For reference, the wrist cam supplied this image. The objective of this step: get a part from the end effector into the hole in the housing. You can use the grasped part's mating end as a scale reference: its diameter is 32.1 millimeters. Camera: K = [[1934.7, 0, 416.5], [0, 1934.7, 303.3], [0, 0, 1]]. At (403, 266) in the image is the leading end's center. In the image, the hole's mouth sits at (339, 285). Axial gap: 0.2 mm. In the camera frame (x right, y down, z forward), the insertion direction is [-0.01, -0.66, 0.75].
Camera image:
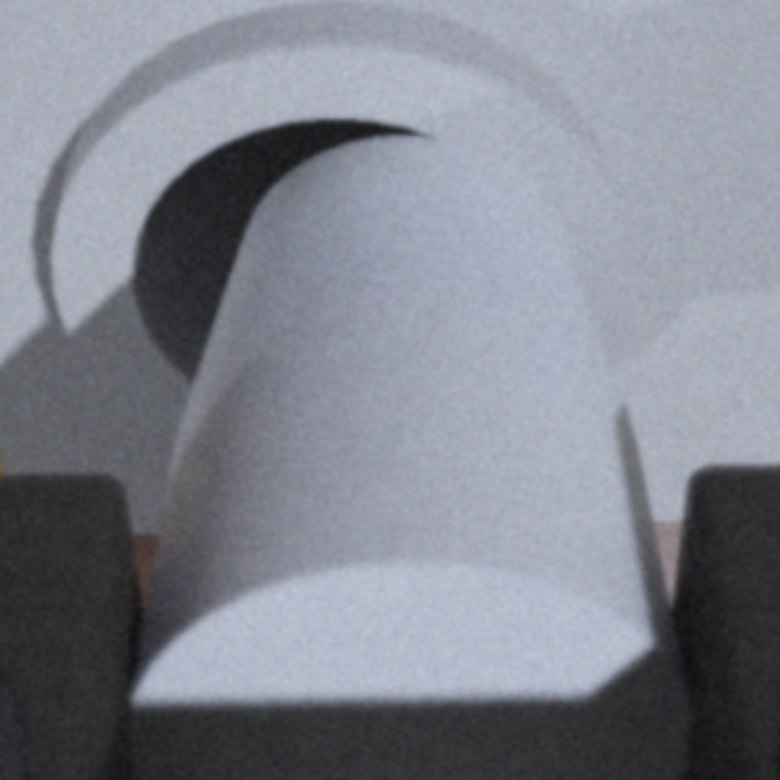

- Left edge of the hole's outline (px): (132, 284)
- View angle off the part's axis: 40°
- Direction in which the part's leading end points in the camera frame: [-0.01, -0.66, 0.75]
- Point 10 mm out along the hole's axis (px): (336, 373)
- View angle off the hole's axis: 41°
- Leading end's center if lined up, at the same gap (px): (339, 286)
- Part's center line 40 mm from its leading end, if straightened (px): (408, 681)
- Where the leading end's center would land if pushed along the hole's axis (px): (403, 264)
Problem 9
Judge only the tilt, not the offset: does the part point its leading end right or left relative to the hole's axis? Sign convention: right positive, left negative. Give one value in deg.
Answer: 0
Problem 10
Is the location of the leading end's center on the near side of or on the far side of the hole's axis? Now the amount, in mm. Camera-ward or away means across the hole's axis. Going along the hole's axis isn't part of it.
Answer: Near side, 2 mm
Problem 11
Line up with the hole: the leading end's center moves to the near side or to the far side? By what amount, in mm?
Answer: Far side, 2 mm
